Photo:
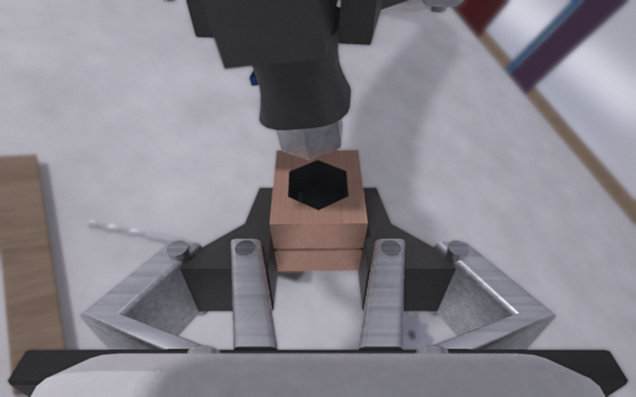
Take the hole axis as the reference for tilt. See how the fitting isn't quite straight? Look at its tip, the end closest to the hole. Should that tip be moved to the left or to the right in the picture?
Left
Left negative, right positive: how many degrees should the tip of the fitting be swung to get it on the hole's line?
-9°
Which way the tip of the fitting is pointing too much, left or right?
It points too much to the right.
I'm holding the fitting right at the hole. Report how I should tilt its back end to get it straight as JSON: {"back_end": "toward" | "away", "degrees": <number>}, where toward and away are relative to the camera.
{"back_end": "toward", "degrees": 7}
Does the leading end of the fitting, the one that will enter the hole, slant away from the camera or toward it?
toward
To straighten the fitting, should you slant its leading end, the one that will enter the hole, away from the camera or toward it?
away
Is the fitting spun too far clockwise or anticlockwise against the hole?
clockwise
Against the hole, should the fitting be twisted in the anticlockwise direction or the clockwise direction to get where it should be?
anticlockwise
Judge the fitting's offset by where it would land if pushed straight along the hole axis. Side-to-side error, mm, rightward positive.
-1.1 mm
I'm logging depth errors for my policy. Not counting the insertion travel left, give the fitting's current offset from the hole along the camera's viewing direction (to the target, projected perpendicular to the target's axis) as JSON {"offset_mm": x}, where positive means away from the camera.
{"offset_mm": 1.4}
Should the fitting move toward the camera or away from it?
toward
